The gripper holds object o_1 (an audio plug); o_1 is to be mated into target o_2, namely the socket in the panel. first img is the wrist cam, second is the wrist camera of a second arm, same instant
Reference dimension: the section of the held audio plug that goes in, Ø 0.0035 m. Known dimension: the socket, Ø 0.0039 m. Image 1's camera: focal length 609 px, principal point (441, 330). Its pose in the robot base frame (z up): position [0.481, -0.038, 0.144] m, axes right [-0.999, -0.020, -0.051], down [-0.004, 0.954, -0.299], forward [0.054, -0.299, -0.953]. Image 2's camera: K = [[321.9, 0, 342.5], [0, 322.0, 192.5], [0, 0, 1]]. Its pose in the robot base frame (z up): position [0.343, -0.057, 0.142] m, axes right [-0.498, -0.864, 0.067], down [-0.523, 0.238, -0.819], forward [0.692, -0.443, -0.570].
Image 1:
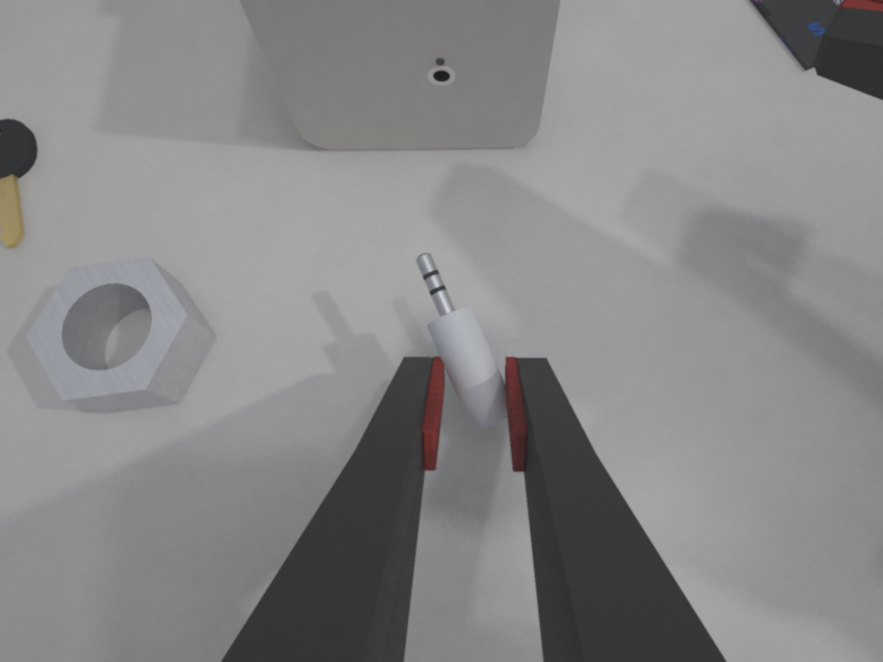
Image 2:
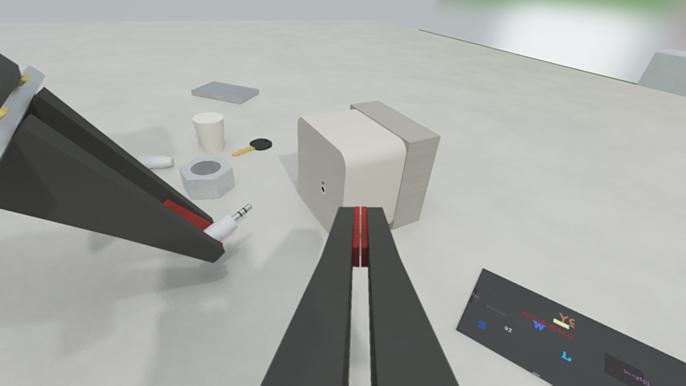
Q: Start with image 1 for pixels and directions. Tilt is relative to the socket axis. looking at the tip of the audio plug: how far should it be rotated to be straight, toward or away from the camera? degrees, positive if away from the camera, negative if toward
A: +10°
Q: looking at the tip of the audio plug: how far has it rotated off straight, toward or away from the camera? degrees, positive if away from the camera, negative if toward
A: -10°
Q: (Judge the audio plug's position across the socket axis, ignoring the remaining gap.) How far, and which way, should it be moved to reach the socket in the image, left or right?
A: 3.1 mm right
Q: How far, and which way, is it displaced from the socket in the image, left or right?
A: 3.1 mm left
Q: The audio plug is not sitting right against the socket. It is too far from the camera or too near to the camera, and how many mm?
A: Too far from the camera, by 0.8 mm.
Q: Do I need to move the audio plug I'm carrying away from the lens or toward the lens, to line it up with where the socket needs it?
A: I need to move it toward the lens.
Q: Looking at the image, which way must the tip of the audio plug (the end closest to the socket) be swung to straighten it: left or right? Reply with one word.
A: right
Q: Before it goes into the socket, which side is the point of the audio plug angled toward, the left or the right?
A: It's angled toward the left.
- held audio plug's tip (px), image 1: (422, 255)
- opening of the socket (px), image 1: (441, 76)
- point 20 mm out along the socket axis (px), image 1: (439, 152)
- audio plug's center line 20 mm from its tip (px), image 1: (460, 343)
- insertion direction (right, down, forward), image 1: [0.02, -0.95, 0.30]
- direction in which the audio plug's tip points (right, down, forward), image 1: [-0.40, -0.91, 0.11]
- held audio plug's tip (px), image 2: (250, 205)
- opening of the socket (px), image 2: (323, 189)
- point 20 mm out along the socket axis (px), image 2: (292, 197)
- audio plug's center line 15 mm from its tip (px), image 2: (229, 222)
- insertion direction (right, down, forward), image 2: [0.86, -0.24, 0.44]
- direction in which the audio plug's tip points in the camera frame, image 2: [0.58, -0.58, 0.57]
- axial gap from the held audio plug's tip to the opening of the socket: 44.3 mm
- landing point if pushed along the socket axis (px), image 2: (320, 187)
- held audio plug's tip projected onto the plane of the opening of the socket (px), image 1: (428, 77)
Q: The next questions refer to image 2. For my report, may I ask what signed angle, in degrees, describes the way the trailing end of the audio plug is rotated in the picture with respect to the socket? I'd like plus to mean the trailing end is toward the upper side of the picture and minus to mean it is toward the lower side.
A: -23°
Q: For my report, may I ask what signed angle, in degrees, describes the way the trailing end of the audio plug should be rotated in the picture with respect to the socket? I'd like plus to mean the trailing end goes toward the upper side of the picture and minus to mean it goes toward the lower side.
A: +23°
